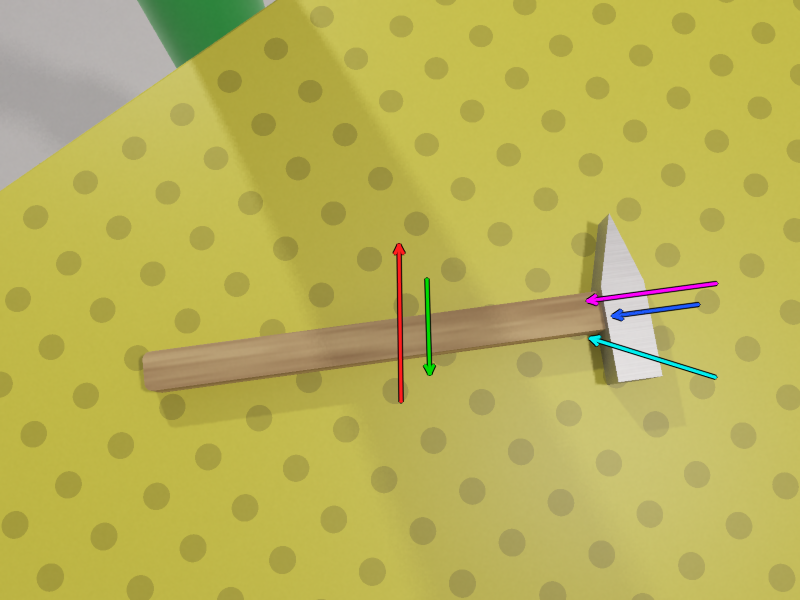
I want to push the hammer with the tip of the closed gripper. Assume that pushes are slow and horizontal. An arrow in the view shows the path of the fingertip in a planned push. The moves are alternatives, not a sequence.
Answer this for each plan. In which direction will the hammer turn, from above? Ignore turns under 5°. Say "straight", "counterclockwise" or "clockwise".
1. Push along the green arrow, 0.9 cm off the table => counterclockwise
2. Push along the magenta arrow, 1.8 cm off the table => counterclockwise
